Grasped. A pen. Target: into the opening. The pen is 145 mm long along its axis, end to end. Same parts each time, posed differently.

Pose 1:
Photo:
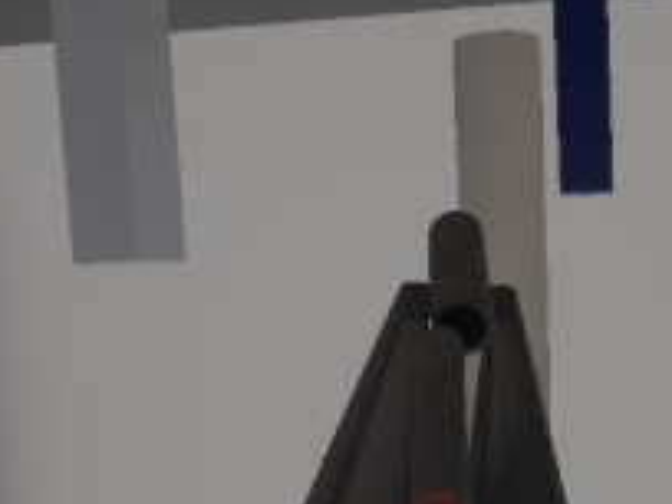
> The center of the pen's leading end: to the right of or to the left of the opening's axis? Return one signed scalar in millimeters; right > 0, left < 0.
-4.4
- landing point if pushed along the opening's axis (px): (439, 327)
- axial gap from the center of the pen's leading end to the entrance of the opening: 6.0 mm

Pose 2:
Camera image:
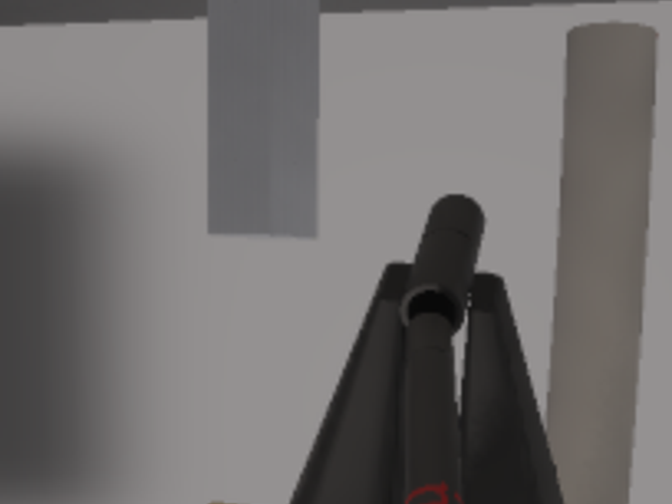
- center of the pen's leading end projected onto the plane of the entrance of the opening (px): (431, 323)
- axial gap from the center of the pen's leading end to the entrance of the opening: 2.8 mm

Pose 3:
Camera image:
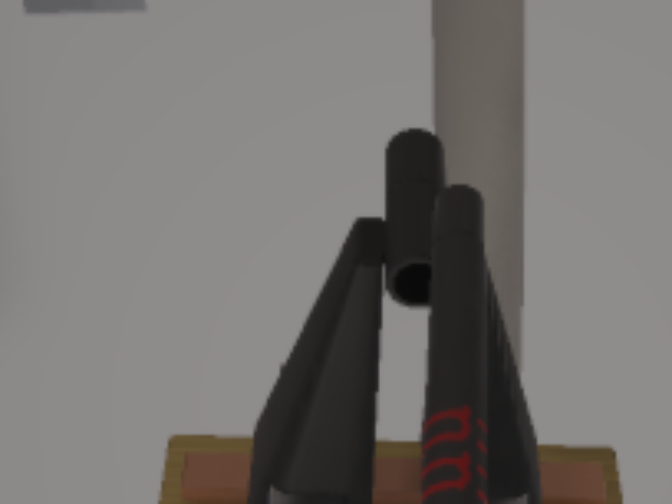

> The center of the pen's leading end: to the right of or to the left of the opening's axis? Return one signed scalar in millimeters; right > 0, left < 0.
7.9
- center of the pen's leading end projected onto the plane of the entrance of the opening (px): (459, 197)
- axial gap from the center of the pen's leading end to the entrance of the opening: 1.2 mm

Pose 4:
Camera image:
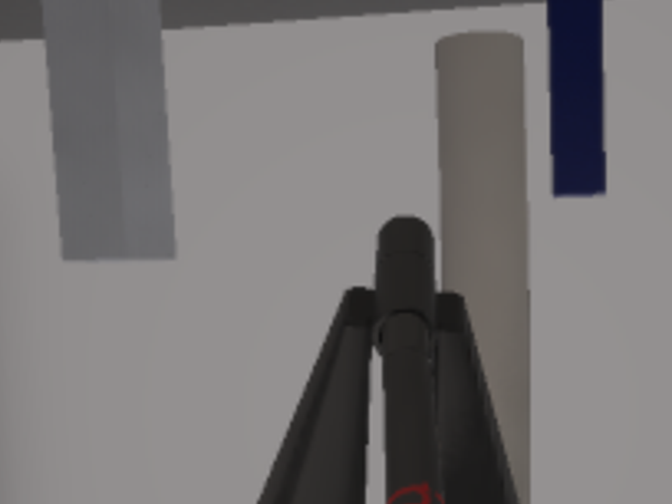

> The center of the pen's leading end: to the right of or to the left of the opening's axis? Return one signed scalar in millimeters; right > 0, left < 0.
0.1
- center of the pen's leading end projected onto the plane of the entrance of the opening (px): (404, 330)
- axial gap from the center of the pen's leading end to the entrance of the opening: 0.3 mm

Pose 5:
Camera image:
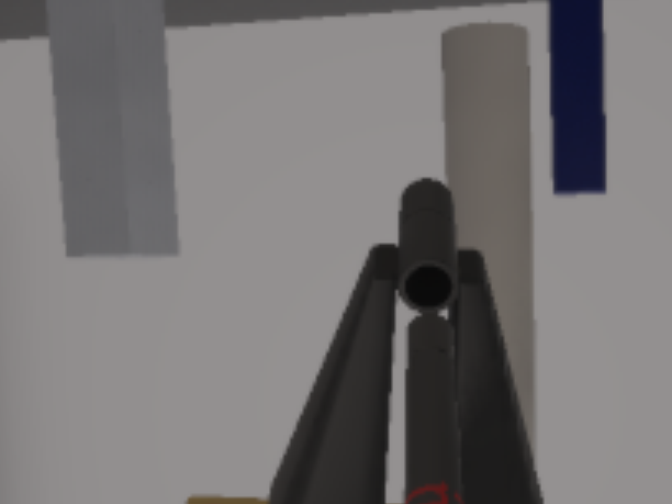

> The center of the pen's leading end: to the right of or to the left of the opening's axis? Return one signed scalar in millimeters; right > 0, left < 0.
0.0
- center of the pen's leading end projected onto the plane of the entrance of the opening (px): (428, 286)
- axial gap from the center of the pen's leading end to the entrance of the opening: 18.0 mm

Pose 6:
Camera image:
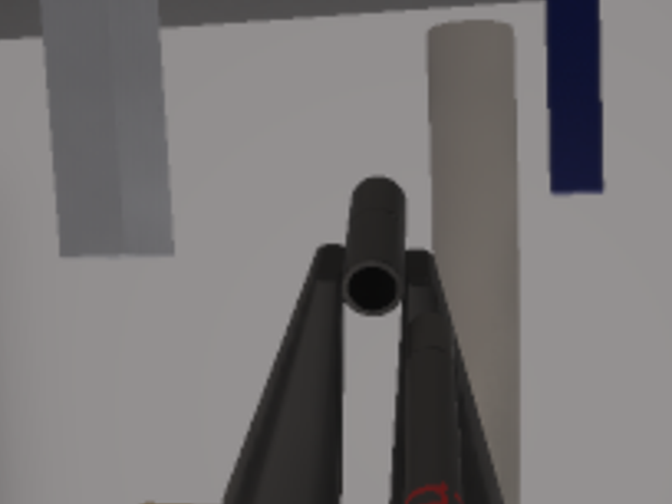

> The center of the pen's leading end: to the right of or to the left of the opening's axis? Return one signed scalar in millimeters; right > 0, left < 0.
10.9
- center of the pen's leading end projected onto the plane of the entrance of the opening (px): (429, 304)
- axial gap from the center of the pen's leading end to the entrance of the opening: 10.4 mm

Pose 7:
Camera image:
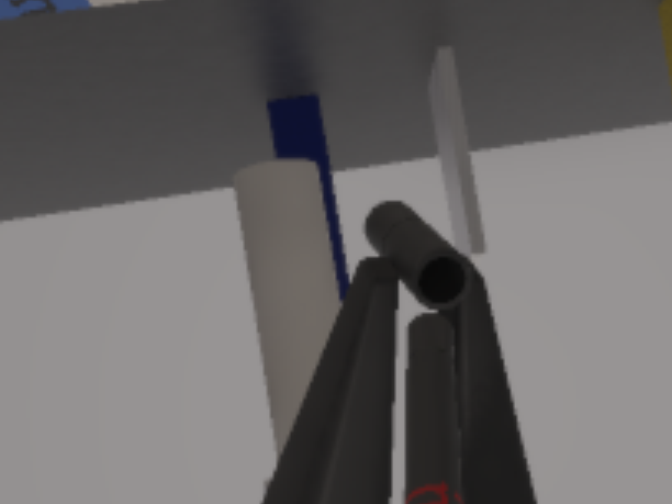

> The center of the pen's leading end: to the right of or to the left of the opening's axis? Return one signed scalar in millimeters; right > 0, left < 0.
-5.9
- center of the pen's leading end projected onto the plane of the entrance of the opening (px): (412, 309)
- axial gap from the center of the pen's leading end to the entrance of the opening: 12.4 mm

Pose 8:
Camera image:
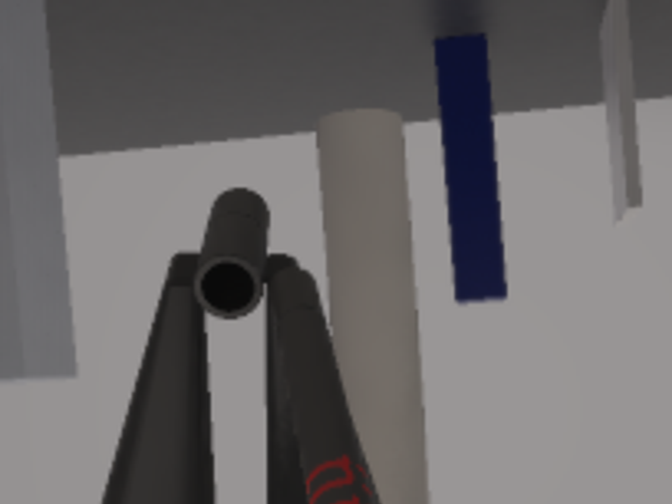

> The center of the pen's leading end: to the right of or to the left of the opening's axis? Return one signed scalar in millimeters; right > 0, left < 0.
11.1
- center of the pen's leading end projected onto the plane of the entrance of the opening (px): (292, 283)
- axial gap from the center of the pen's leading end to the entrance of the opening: 0.9 mm
